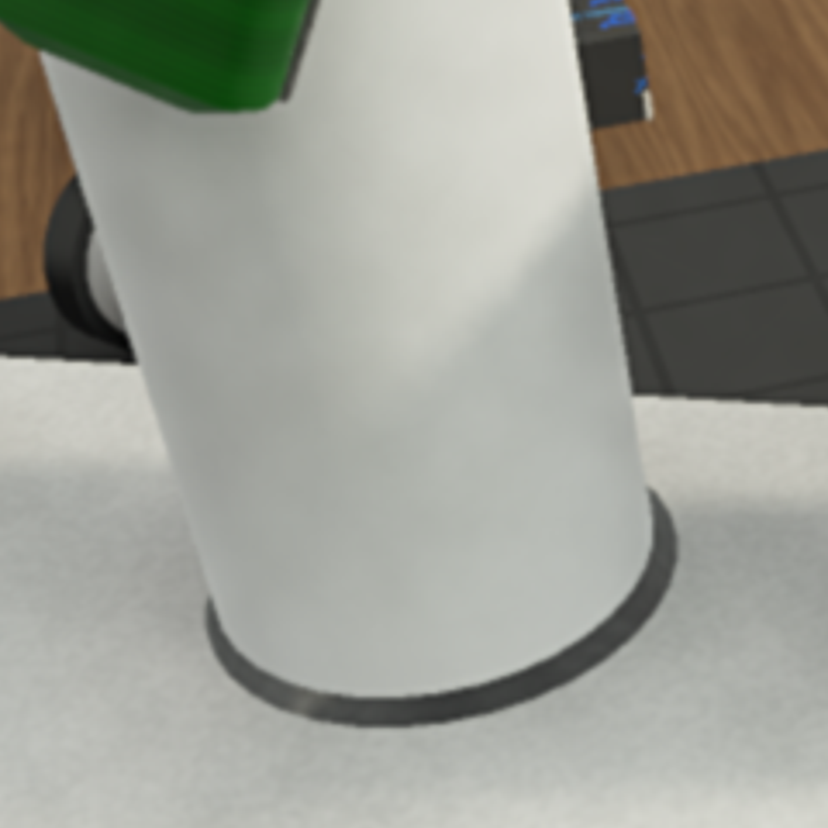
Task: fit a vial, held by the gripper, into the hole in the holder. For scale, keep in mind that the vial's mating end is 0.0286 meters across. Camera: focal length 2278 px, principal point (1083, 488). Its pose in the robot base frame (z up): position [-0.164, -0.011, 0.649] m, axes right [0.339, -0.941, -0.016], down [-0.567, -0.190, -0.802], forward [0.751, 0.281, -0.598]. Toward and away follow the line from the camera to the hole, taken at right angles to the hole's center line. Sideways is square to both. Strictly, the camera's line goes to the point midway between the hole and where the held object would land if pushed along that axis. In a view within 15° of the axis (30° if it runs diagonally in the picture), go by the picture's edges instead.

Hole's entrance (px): (445, 571)
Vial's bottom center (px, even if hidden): (440, 565)
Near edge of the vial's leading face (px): (467, 684)
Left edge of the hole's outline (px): (206, 625)
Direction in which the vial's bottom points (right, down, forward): [0.02, 0.80, 0.60]
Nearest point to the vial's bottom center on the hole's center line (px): (442, 555)
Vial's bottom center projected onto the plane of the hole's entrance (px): (443, 580)

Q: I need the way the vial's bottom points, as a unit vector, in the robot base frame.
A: [0.00, 0.00, -1.00]

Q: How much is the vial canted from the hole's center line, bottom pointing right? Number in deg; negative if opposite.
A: 0

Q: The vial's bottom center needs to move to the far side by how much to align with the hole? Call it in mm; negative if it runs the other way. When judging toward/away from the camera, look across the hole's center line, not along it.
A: 1.0

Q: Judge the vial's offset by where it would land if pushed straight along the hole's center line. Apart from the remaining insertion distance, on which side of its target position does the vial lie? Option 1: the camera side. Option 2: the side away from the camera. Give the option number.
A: 1

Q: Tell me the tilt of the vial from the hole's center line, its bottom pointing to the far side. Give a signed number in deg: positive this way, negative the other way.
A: 0

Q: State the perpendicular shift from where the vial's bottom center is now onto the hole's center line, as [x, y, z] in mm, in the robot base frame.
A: [1.0, 0.5, 0.0]
